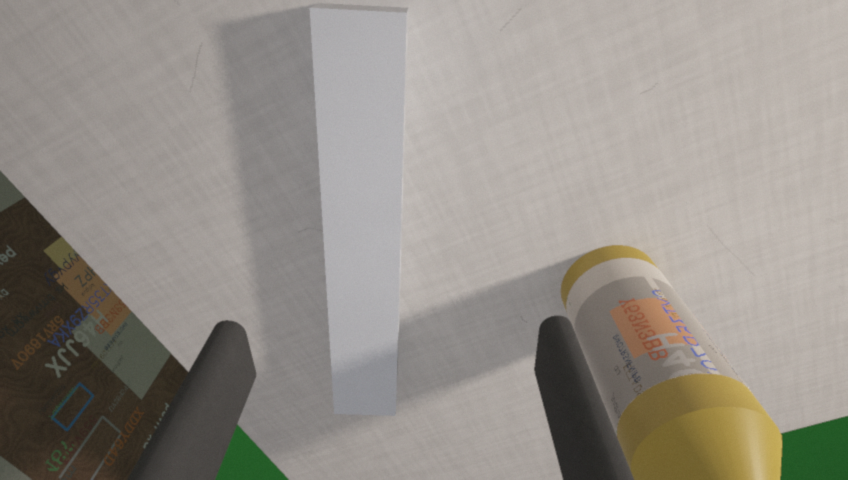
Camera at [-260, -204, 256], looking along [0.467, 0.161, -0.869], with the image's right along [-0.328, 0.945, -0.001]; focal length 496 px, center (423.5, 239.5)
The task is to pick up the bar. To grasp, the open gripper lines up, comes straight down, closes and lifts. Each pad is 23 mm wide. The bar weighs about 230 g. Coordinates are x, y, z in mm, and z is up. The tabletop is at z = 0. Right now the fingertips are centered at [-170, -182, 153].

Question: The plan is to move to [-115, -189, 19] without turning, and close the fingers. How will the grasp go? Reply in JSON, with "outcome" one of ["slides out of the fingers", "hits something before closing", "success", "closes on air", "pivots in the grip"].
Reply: {"outcome": "success"}

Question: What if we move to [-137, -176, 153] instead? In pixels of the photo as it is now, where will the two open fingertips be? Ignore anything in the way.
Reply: [253, 432] and [506, 429]

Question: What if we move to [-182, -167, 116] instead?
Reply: [336, 259] and [569, 255]

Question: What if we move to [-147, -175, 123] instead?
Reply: [286, 343] and [507, 340]

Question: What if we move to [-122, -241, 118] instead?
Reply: [97, 338] and [310, 335]
